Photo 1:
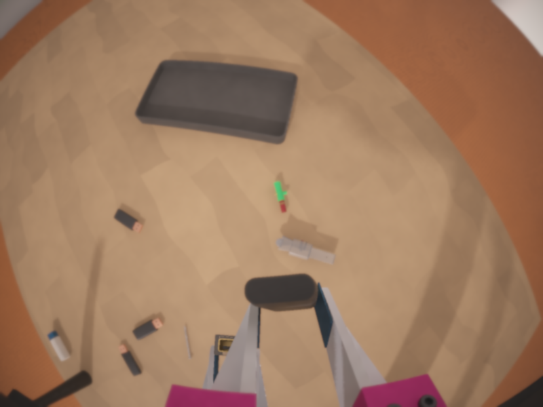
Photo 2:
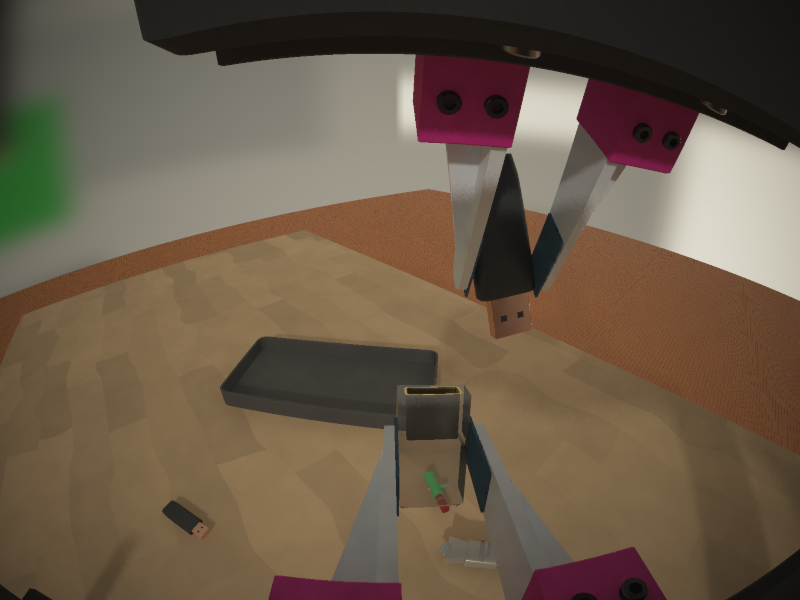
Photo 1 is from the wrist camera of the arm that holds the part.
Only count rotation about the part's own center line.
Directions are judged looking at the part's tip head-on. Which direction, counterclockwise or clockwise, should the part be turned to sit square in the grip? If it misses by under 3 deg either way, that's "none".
Counterclockwise
